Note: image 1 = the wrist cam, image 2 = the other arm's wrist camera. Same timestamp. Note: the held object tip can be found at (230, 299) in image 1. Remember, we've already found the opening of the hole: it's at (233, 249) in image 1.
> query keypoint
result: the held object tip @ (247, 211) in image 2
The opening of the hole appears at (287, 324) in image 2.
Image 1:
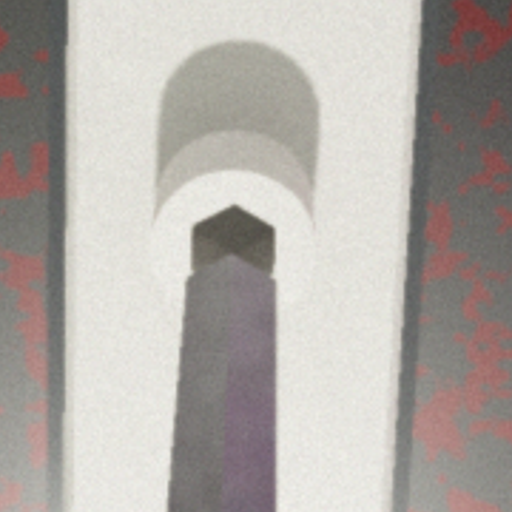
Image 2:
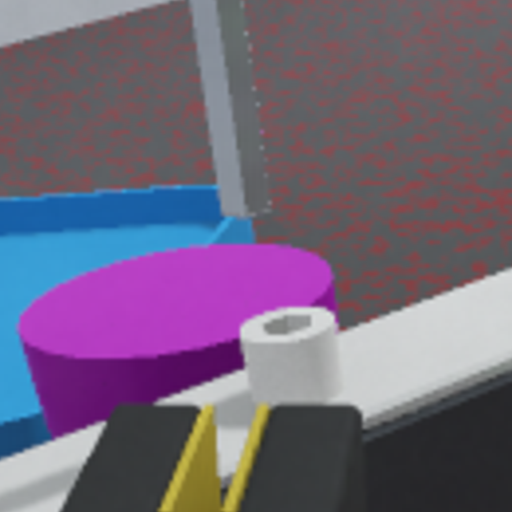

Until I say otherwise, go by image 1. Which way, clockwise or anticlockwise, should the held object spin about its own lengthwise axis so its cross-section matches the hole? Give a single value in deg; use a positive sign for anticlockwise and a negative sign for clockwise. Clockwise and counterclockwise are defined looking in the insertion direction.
0
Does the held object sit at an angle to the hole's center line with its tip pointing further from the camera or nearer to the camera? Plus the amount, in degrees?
nearer, 2 degrees
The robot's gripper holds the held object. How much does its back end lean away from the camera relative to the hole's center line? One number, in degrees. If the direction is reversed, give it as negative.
2
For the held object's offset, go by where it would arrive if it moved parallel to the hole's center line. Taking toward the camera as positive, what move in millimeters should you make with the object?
-3 mm
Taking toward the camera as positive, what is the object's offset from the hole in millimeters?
3 mm
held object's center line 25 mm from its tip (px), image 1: (223, 473)
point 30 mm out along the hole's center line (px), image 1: (228, 416)
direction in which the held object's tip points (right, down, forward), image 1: [0.00, -0.37, 0.93]
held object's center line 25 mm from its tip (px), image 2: (219, 19)
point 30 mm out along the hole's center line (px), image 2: (248, 108)
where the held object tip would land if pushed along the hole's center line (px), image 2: (269, 331)
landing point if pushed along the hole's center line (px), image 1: (233, 214)
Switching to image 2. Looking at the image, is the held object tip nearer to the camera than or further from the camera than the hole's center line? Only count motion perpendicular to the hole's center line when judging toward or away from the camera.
nearer
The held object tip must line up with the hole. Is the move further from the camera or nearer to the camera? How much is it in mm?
further, 1 mm
